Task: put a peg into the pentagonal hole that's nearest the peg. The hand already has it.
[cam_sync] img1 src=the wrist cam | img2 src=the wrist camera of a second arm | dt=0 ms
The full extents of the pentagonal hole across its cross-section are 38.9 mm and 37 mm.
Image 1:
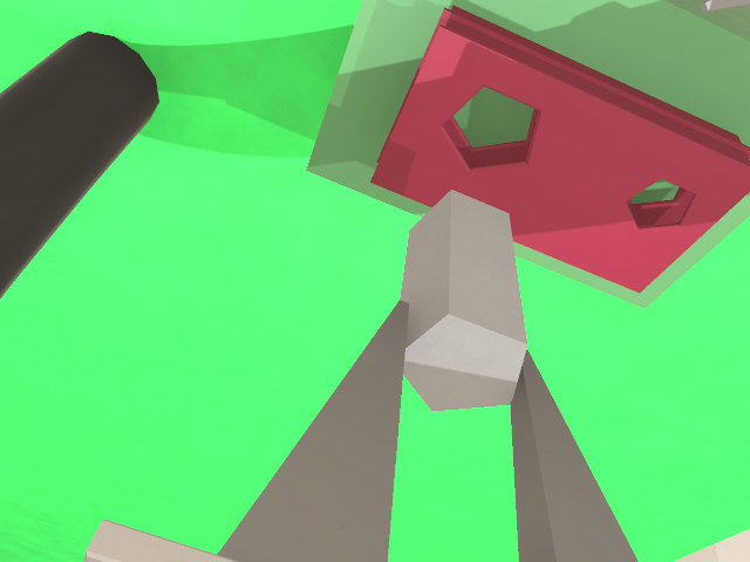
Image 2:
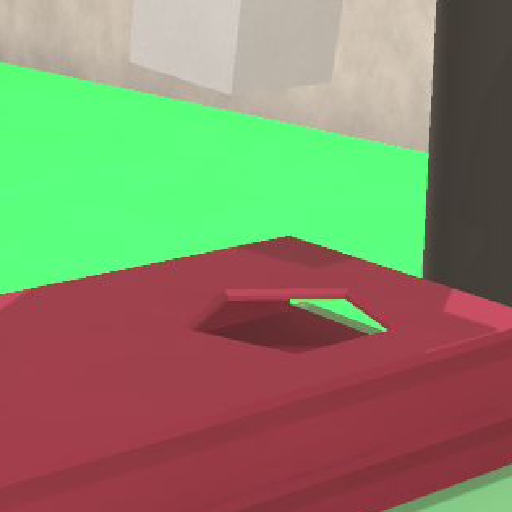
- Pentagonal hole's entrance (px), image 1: [491, 133]
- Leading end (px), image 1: [460, 235]
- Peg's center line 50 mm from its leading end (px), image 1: [461, 316]
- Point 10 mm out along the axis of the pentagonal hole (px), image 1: [490, 146]
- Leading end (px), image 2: [230, 62]
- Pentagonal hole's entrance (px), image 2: [290, 315]
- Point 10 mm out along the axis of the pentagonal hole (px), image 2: [291, 265]
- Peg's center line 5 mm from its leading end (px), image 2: [233, 36]
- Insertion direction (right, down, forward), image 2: [0.01, 0.92, 0.40]
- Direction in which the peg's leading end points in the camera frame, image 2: [-0.10, 0.84, 0.53]
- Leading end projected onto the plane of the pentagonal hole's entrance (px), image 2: [231, 291]
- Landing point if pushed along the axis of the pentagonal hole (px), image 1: [469, 168]

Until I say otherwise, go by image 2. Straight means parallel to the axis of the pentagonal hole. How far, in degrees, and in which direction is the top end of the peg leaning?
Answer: 6° to the right

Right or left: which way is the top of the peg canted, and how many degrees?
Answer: Right, 6 degrees

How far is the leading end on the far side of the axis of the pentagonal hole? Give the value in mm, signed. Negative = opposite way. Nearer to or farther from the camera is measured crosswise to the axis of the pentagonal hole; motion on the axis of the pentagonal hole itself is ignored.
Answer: 16

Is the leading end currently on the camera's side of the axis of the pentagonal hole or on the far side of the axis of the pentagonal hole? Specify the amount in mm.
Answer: Far side, 16 mm

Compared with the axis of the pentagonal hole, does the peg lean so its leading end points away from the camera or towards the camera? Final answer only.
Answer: Away

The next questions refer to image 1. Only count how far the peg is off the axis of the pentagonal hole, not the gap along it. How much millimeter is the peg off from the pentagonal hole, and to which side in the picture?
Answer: 8 mm to the left

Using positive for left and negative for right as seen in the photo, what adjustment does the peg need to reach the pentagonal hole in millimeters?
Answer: -8 mm
